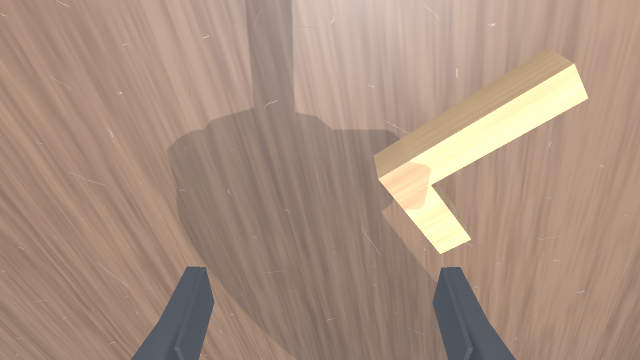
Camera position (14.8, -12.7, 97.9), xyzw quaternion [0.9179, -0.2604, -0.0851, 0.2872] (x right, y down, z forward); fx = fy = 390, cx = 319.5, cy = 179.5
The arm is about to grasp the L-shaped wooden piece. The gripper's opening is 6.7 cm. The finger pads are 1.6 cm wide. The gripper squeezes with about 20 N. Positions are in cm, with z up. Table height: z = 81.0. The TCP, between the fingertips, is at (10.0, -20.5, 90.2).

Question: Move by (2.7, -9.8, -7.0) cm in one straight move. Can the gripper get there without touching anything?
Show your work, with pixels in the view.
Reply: Path of the gripper's tip: (323, 285) to (459, 269)
Height above the table: 9.2 cm to 2.2 cm
Nothing is in the way.
Answer: Yes
